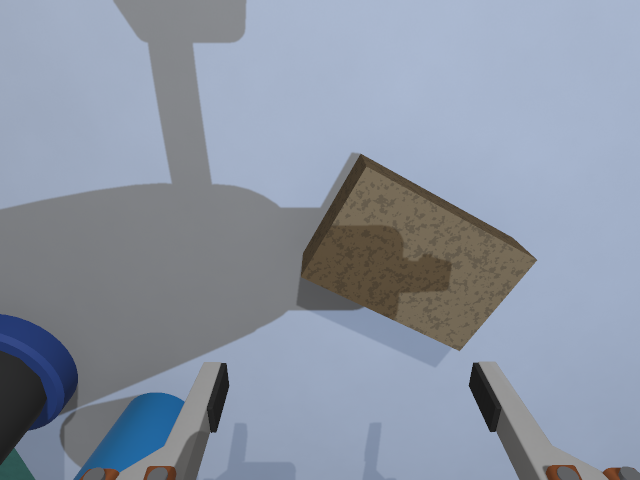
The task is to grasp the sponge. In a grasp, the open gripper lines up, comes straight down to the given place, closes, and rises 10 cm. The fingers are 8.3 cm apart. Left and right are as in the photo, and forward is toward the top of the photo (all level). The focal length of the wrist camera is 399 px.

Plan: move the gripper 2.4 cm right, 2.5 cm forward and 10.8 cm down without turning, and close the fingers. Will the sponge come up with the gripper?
No

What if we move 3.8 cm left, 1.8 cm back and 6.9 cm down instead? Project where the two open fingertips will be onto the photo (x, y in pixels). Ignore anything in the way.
(185, 307) and (345, 307)

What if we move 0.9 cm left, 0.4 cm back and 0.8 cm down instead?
(208, 365) and (435, 365)

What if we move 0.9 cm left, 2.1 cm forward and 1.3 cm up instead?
(181, 350) and (465, 349)

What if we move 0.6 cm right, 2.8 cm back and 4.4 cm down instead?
(266, 354) and (442, 353)

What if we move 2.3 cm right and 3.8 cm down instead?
(299, 311) and (493, 311)

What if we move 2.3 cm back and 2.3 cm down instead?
(245, 377) and (442, 376)
